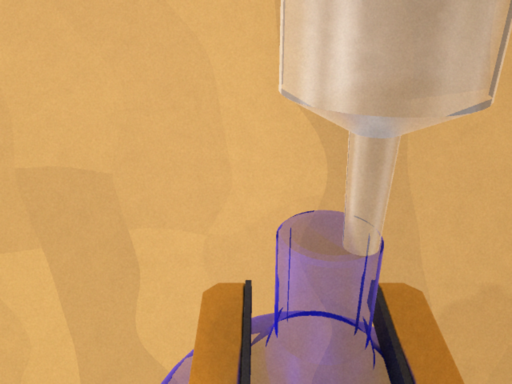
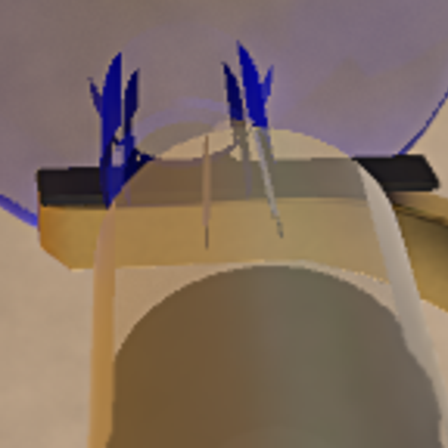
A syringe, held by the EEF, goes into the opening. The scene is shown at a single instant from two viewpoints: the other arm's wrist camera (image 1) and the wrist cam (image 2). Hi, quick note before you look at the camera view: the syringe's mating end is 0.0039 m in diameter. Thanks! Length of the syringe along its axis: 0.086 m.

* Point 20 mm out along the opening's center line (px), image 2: [200, 380]
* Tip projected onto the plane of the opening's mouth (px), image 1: [360, 247]
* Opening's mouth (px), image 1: [329, 233]
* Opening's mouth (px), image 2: [187, 180]
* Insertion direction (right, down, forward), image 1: [0.00, 0.90, 0.43]

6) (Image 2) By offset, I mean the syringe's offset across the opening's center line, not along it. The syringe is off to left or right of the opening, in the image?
Right

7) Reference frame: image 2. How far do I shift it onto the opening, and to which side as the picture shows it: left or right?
3 mm to the left
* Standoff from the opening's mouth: 0 mm
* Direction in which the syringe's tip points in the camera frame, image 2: [0.03, -0.55, 0.83]
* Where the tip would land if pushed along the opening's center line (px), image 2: [232, 143]
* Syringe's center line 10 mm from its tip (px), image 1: [374, 135]
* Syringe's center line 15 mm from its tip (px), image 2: [249, 283]
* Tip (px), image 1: [360, 245]
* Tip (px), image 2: [232, 145]

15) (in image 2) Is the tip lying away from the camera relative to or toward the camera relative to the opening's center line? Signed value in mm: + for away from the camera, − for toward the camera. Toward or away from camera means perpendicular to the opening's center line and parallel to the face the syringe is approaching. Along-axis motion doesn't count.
-2

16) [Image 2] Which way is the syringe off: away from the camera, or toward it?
toward
